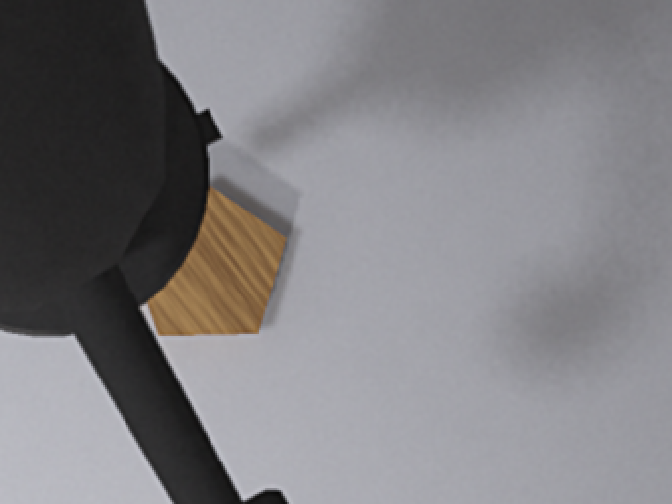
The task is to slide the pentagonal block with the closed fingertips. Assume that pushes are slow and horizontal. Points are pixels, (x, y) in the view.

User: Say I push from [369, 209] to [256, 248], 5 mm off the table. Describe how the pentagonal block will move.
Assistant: It slides along with almost no turn.
